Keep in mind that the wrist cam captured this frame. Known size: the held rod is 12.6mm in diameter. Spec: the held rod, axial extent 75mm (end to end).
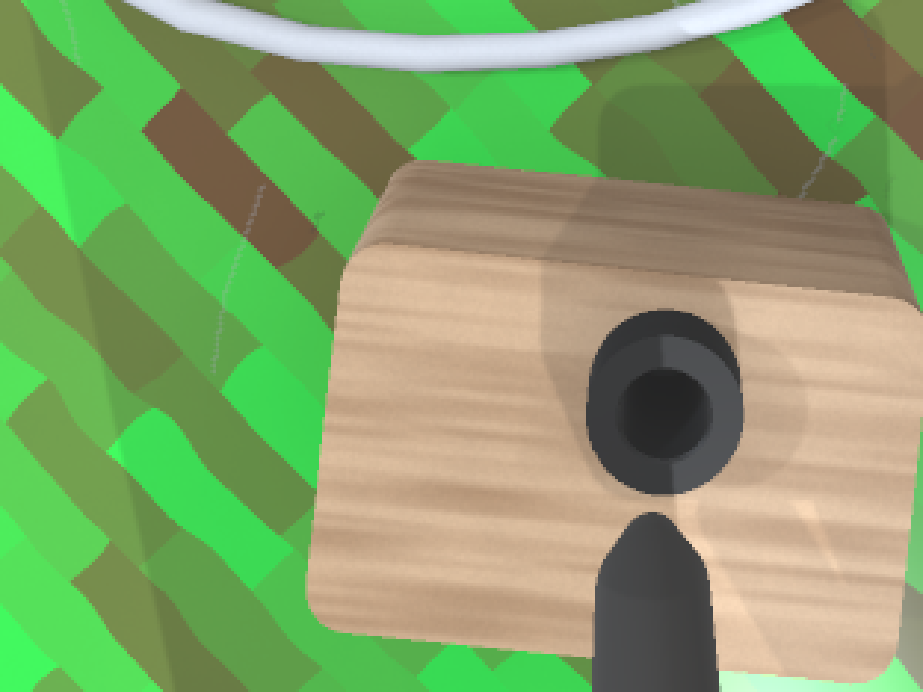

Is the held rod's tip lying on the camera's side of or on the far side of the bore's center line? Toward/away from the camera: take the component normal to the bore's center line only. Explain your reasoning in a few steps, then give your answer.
Leading end at (650, 539), bore at (664, 415)
Gap along the axis ≈ 31.1 mm
Pushed straight in, it lands at (653, 368)
Its miss has a component of 46.9 px towards the camera
Scale that way ≈ 7.09 px/mm
Offset = 46.9 / 7.09 = 6.6 mm
Answer: Camera's side
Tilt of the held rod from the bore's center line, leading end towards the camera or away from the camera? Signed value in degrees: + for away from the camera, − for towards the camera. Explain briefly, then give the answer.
If it were straight, the held rod would be seen about 38° from end-on
It's seen about 35° from end-on
Its rear end leans 38 - 35 = 3° towards the camera, so its leading end points away from the camera
Answer: 3
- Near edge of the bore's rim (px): (664, 370)
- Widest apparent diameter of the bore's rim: 91 px
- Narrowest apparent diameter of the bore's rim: 89 px
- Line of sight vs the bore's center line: 34 deg
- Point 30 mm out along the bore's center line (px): (664, 589)
